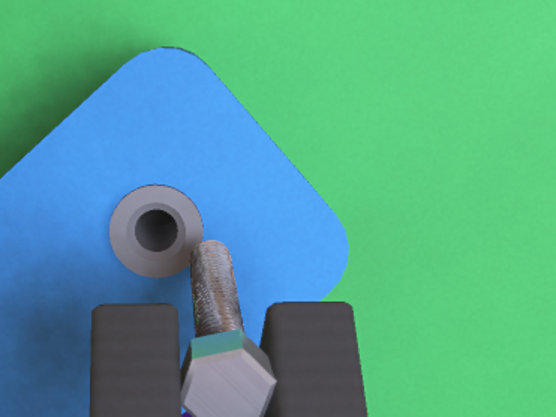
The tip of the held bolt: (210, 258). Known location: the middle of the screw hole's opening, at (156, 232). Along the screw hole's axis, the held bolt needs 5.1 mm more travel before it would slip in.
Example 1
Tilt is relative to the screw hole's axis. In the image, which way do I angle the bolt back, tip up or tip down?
Tip down
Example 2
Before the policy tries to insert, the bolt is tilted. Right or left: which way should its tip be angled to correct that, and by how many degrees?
Right, 2 degrees
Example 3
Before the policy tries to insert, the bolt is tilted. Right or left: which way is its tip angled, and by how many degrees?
Left, 2 degrees
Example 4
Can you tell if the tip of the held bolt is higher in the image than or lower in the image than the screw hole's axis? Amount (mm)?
2.8 mm lower
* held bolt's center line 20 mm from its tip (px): (217, 319)
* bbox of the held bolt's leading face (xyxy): [189, 239, 230, 277]
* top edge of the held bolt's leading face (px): (210, 239)
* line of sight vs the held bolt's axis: 22°
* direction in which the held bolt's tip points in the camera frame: [0.01, -0.40, 0.92]
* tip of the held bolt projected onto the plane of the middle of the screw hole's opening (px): (209, 251)
